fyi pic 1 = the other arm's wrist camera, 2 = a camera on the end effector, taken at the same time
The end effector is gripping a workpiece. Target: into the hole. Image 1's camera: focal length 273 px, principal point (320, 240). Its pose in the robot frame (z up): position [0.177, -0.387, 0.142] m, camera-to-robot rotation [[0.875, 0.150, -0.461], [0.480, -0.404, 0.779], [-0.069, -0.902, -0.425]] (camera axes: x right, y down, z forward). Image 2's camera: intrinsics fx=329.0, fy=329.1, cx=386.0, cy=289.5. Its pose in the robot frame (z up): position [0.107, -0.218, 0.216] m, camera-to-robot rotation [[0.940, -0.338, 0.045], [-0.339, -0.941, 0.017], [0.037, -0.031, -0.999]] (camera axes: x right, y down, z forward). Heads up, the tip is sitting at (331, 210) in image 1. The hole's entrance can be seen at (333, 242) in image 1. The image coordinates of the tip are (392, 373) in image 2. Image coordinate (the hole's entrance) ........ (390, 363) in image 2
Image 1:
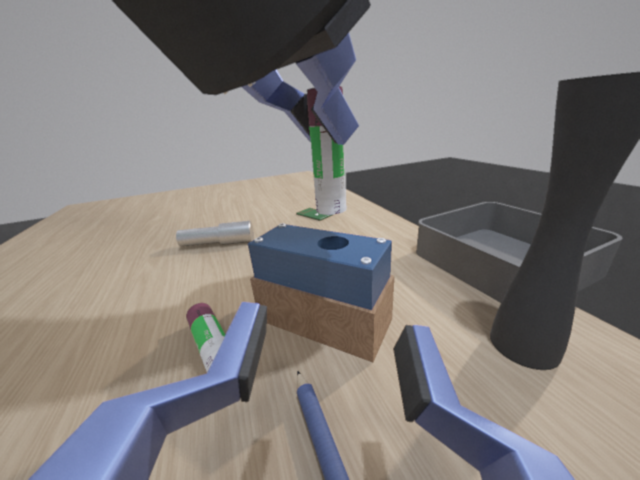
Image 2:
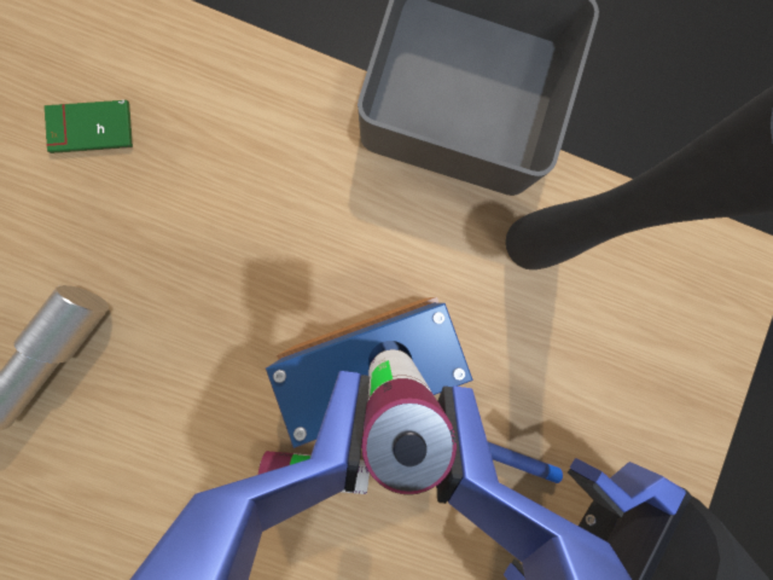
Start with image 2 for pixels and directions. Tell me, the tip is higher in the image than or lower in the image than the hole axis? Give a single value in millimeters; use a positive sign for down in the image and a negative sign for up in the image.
-0.1
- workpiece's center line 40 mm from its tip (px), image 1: (327, 140)
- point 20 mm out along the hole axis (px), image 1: (331, 213)
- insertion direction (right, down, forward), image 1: [0.07, 0.90, 0.43]
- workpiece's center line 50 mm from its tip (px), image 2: (403, 419)
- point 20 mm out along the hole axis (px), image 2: (392, 372)
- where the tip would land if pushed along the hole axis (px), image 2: (389, 362)
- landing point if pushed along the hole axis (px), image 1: (333, 242)
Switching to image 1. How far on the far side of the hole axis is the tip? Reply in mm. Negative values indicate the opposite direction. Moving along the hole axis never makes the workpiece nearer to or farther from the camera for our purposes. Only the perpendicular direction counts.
+0.3
